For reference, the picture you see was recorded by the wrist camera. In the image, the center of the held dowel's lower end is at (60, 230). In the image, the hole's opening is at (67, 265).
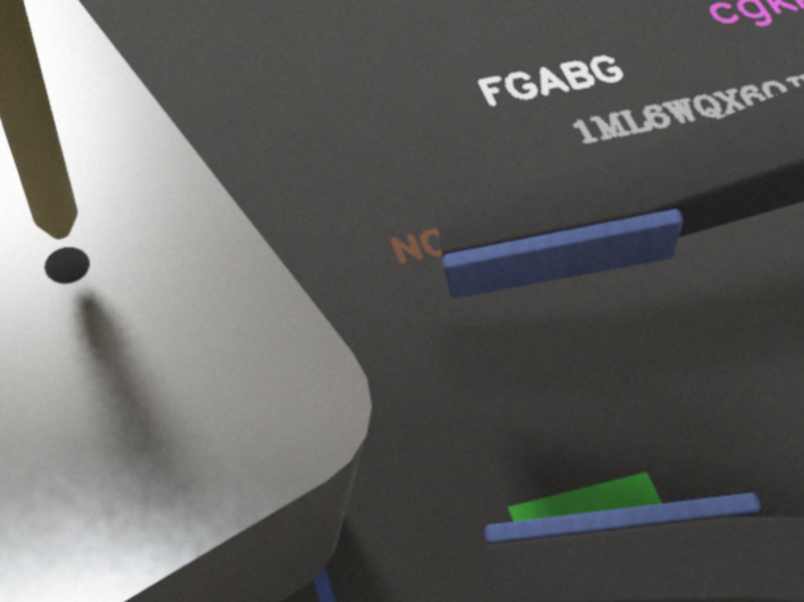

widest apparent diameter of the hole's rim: 46 px
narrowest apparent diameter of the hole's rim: 37 px
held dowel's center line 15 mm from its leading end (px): (35, 145)
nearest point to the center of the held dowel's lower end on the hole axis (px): (59, 239)
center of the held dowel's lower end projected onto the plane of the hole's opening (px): (67, 256)
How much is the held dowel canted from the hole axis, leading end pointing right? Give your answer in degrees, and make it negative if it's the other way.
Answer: 0
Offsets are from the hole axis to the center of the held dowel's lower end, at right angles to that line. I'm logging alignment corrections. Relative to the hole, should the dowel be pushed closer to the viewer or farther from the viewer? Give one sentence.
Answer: It should be pushed closer to the viewer.
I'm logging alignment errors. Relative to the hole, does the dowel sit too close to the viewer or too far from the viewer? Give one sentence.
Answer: It sits too far from the viewer.
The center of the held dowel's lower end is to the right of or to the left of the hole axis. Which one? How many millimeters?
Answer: right, 0.4 mm
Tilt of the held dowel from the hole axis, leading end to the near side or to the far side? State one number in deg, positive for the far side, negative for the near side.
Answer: 0
